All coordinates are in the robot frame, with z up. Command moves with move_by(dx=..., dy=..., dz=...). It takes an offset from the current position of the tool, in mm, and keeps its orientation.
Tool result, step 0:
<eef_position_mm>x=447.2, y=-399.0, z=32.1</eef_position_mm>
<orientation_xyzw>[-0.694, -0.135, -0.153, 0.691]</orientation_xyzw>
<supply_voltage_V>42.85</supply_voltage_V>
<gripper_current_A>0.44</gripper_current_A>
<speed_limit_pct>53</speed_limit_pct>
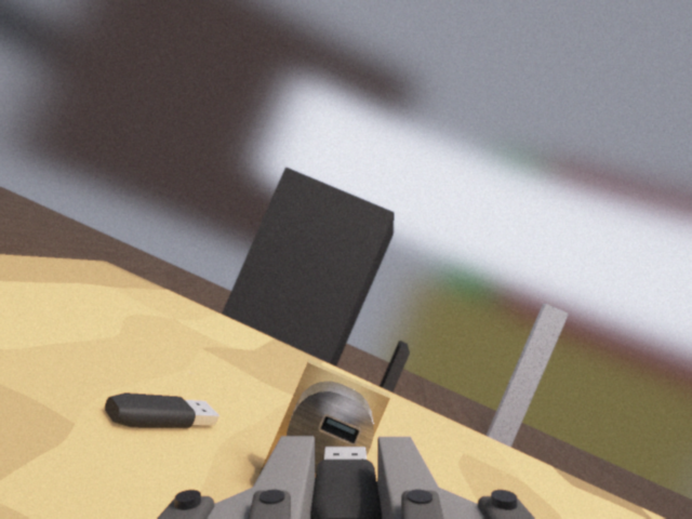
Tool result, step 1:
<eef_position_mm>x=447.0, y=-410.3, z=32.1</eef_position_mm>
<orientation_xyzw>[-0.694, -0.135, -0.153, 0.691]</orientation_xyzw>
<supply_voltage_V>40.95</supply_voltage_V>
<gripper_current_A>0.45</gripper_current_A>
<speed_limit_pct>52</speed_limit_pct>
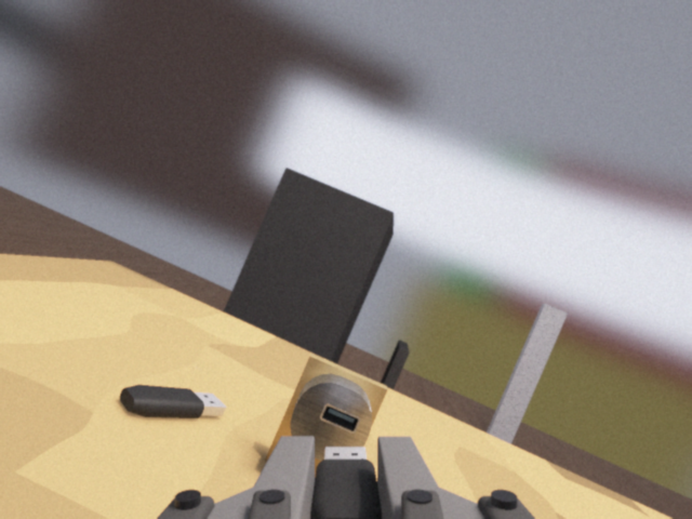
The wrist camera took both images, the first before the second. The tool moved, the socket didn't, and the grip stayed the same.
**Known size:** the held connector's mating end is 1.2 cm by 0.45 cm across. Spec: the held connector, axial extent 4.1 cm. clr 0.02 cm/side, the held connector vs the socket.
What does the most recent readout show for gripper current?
0.45 A
